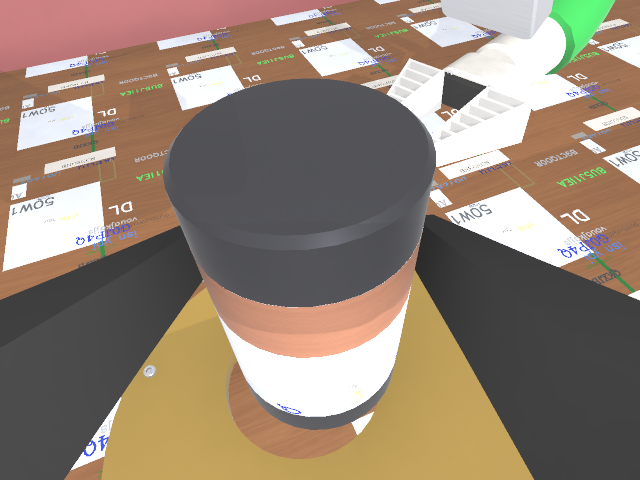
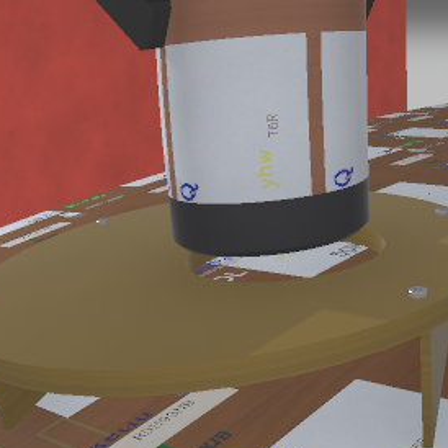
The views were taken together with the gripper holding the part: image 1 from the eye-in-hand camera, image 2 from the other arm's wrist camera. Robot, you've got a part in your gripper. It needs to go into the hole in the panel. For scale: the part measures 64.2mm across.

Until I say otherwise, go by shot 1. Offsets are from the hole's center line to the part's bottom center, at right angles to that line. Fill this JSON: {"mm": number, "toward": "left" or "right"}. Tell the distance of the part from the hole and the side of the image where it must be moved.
{"mm": 8, "toward": "left"}
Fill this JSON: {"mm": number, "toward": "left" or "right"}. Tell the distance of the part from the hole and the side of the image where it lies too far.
{"mm": 8, "toward": "right"}
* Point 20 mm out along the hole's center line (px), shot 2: (280, 190)
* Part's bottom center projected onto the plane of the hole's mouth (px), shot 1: (319, 362)
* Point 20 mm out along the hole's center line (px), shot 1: (299, 353)
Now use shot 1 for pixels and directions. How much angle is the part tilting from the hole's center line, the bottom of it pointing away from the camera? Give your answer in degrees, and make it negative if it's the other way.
0
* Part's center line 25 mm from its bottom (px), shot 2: (266, 152)
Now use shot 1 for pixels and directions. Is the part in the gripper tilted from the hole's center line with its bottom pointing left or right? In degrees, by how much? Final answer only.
0 deg
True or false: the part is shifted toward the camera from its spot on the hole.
False
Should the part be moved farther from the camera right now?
No
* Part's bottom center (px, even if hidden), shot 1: (318, 353)
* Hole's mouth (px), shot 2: (285, 248)
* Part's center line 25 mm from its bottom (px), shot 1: (315, 323)
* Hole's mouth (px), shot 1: (303, 374)
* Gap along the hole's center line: 9 mm
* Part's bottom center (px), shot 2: (271, 228)
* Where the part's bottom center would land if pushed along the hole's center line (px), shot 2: (273, 256)
